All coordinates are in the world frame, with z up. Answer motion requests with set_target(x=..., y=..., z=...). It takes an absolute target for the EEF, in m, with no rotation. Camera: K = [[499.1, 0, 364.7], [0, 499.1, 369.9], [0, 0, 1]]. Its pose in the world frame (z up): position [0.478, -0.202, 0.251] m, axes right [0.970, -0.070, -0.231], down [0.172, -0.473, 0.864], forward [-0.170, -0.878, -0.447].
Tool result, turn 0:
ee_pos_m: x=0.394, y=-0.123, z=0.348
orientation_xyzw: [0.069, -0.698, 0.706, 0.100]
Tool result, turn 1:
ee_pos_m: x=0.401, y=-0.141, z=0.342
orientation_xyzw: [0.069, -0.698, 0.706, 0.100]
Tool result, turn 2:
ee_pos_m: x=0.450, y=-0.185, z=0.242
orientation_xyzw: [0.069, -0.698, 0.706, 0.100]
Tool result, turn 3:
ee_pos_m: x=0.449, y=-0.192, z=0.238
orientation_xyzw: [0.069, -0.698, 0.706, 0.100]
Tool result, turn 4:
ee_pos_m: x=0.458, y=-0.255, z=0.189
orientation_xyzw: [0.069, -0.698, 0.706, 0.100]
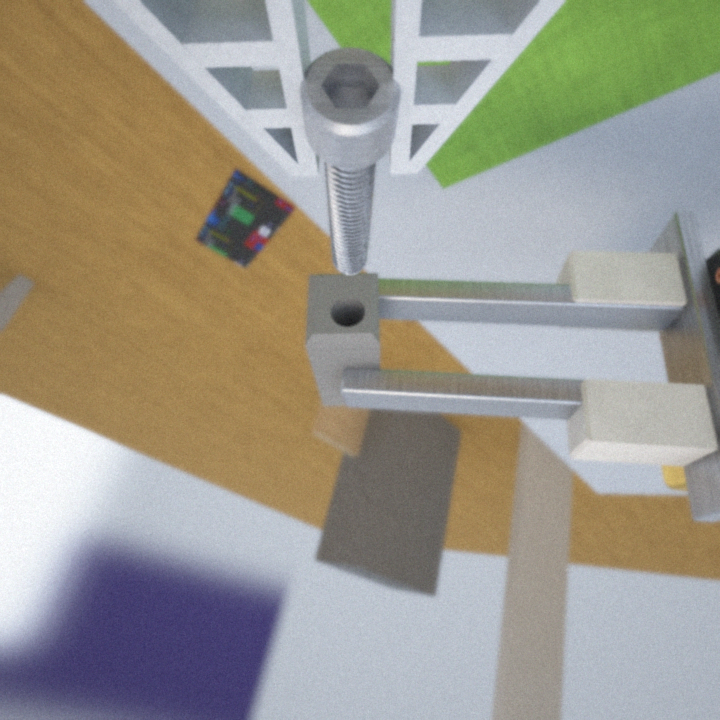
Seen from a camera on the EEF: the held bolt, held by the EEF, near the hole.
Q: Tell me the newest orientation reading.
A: [0.069, -0.698, 0.706, 0.100]

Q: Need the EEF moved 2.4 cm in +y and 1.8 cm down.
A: set_target(x=0.458, y=-0.231, z=0.171)

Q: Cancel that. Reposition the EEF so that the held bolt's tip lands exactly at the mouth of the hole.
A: set_target(x=0.454, y=-0.282, z=0.185)
